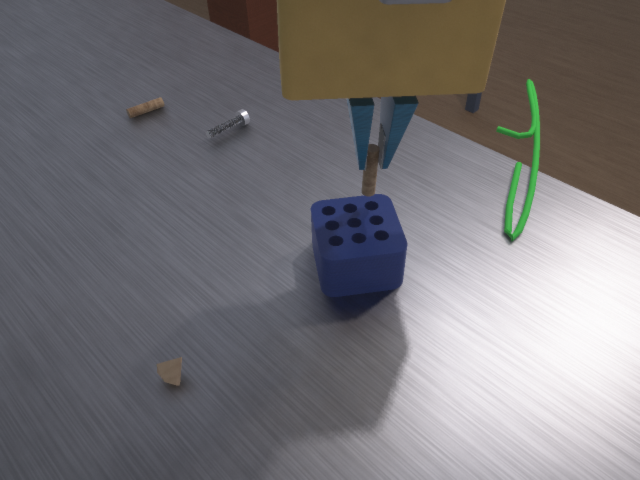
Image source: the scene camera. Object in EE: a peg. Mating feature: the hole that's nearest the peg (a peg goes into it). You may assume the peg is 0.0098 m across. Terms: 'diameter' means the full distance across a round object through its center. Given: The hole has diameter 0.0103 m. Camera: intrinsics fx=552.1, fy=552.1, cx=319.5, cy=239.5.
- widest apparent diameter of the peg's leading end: 14 px
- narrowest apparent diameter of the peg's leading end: 9 px
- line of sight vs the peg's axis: 51 deg
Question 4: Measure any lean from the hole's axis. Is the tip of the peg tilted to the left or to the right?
The tip is tilted to the left.
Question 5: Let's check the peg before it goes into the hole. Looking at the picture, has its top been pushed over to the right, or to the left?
Right
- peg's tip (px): (368, 192)
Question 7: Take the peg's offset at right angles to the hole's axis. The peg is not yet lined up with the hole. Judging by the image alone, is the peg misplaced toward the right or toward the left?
Toward the left
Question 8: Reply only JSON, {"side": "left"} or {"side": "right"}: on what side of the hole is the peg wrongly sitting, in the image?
{"side": "left"}
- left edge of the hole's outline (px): (364, 205)
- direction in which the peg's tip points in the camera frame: [-0.01, 0.72, 0.70]
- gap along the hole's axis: 13 mm
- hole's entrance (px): (371, 205)
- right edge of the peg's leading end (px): (375, 192)
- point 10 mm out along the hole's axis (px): (372, 195)
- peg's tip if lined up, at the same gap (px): (372, 191)
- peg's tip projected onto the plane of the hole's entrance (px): (367, 206)
